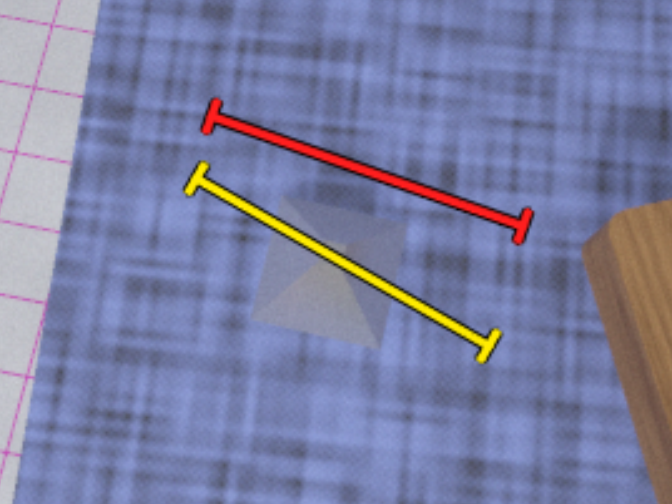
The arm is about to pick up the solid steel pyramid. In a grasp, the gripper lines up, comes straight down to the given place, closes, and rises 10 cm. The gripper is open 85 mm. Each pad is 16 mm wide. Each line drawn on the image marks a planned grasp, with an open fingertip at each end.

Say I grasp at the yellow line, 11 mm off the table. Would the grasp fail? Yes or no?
Yes
